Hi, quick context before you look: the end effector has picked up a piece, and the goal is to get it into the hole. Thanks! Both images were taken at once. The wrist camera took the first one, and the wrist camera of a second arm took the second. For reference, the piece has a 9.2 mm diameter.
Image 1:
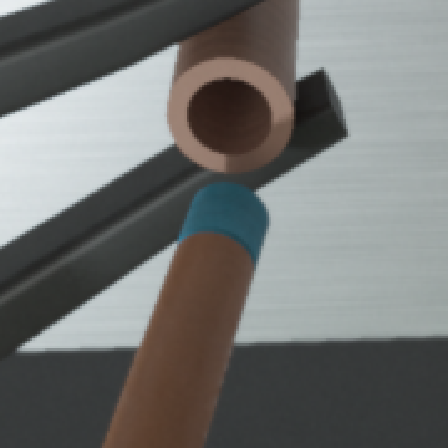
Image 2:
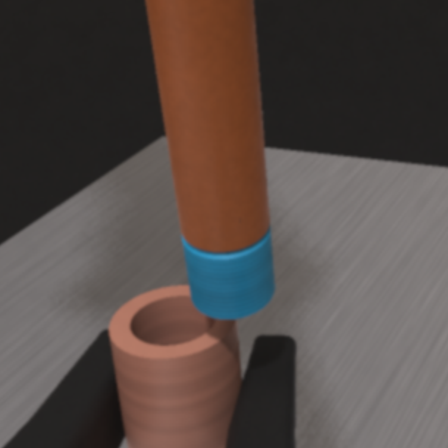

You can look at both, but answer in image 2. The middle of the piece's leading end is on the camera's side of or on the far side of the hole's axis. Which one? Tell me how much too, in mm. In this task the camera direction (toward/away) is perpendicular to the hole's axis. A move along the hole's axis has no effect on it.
camera's side, 5.4 mm
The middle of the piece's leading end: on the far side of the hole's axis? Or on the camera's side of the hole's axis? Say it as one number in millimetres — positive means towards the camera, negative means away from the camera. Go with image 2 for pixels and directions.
5.4
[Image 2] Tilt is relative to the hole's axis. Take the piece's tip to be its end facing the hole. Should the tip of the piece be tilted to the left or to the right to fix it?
The tip should be tilted to the left.
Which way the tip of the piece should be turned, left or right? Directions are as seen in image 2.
It should be turned to the left.
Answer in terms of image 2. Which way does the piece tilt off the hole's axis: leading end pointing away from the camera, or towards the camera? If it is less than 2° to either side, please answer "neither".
away
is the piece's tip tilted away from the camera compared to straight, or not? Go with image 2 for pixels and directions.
yes
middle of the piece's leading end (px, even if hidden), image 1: (232, 210)
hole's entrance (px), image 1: (229, 117)
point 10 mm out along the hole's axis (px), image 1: (223, 161)
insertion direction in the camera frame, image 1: [-0.01, -0.66, 0.75]
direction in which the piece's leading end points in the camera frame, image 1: [0.13, -0.71, 0.69]
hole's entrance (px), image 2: (173, 319)
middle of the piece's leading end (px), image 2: (234, 296)
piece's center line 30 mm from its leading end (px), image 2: (206, 55)
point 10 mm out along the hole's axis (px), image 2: (165, 246)
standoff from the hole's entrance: 5.8 mm
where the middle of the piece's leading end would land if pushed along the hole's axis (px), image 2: (237, 338)
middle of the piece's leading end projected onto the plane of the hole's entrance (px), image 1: (235, 184)
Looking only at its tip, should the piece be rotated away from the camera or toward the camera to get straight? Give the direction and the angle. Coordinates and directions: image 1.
Away from the camera, 6°
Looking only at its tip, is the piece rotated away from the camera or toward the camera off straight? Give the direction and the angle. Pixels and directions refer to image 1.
Toward the camera, 6°
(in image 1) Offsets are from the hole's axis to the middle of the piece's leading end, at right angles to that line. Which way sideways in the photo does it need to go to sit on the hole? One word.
left
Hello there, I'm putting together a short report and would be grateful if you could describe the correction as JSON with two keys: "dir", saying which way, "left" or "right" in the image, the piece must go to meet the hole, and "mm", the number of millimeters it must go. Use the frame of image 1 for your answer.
{"dir": "left", "mm": 1.6}
